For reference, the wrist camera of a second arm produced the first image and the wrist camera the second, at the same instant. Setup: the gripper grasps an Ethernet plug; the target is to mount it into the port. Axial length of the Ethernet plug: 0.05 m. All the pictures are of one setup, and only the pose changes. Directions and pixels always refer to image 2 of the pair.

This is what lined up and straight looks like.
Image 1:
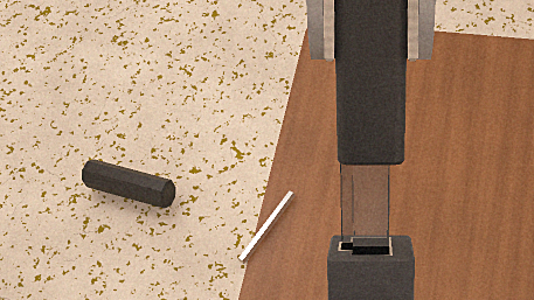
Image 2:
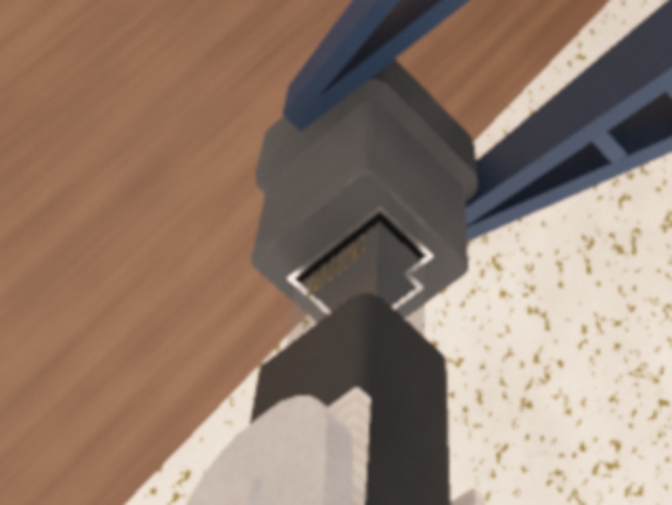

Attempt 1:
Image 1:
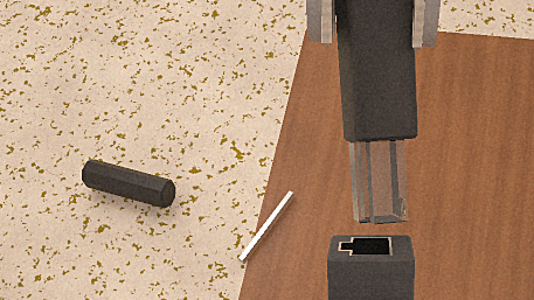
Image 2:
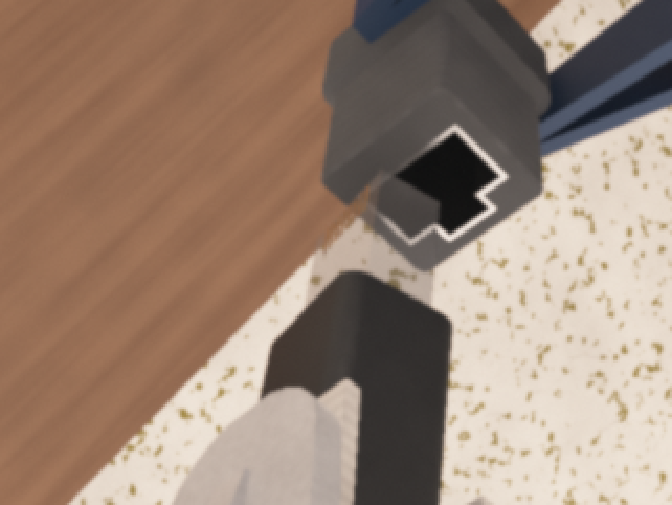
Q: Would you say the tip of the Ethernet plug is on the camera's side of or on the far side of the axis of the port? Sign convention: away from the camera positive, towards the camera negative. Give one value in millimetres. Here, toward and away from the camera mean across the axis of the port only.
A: 1.6
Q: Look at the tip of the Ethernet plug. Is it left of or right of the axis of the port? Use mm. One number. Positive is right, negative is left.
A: -5.1
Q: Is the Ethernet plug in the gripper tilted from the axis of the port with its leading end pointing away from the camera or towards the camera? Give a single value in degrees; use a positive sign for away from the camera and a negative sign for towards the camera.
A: -7

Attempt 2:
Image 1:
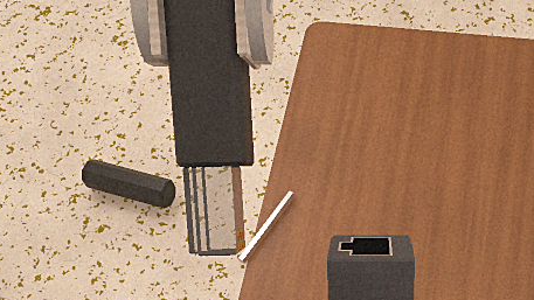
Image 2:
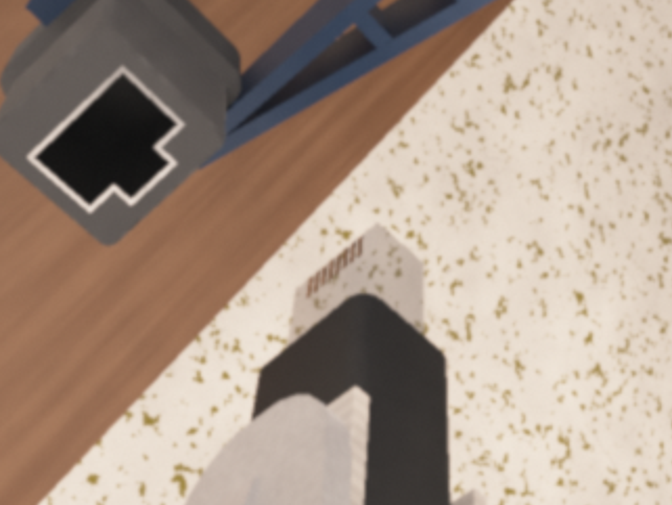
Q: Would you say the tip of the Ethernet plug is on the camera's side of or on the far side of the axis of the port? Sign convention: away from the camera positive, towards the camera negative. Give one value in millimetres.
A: 13.1
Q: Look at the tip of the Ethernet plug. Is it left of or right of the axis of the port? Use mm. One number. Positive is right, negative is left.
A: 24.5
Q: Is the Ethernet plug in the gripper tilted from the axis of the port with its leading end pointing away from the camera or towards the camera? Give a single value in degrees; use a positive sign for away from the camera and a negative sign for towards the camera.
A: -8

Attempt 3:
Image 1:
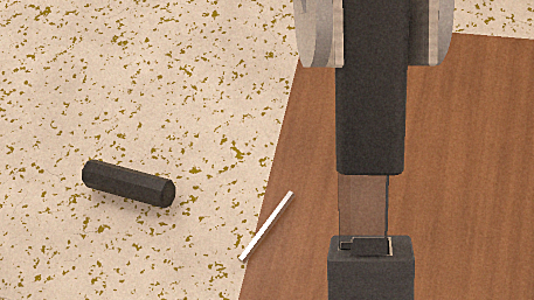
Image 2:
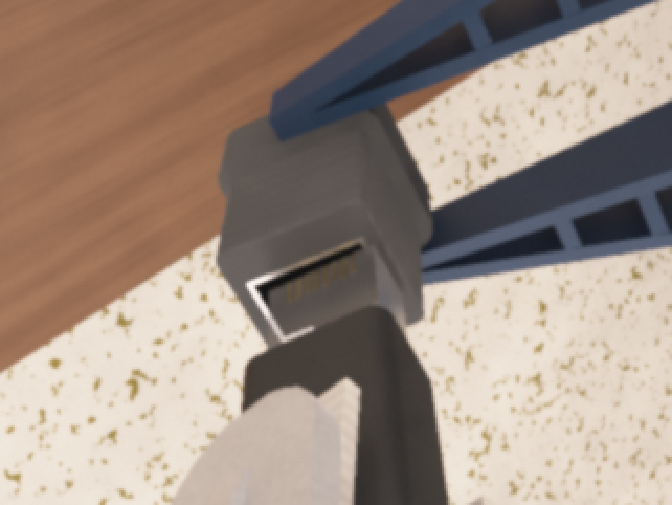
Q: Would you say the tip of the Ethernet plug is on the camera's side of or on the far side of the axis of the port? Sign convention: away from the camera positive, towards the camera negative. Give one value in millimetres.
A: -0.2
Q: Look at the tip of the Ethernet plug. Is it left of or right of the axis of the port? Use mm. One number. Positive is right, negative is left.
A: 1.5
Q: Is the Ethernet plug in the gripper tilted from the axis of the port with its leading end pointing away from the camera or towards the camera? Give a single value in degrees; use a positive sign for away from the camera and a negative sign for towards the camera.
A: 2
